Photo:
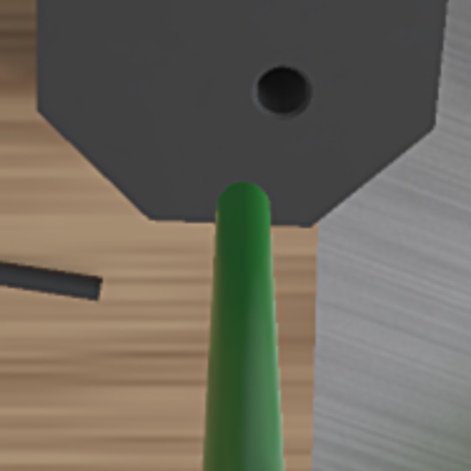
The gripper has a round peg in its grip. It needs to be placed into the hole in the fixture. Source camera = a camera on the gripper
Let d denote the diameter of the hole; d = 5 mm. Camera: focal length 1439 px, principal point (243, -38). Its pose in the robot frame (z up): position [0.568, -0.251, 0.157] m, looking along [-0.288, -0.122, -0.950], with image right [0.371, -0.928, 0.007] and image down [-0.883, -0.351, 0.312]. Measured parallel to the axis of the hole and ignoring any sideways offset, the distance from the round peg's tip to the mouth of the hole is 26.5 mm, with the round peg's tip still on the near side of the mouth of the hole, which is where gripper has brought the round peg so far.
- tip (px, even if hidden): (243, 205)
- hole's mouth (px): (281, 92)
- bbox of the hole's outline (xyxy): [256, 68, 307, 115]
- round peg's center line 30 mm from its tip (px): (243, 370)
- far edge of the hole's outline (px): (282, 115)
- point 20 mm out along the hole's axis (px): (289, 186)
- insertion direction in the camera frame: [-0.01, -0.31, 0.95]
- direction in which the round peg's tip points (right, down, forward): [0.00, -0.16, 0.99]
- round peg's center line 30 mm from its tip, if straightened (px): (246, 440)
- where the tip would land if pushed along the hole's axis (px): (241, 76)
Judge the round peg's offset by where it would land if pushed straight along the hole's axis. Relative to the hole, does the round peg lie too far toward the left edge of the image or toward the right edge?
It lies too far toward the left edge.
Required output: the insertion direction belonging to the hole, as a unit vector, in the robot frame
[0.00, 0.00, -1.00]
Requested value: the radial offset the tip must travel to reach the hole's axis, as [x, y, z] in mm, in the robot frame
[-0.1, -4.3, 0.0]
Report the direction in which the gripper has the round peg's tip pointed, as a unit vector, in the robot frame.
[-0.14, -0.06, -0.99]
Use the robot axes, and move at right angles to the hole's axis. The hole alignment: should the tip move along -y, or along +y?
-y
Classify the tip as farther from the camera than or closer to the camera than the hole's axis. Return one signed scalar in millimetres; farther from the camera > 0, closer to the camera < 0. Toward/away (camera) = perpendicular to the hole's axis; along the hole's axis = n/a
-1.9
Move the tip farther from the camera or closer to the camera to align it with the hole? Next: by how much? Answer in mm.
farther, 1.9 mm
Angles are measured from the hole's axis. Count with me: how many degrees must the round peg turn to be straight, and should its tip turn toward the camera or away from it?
9 degrees, toward the camera.
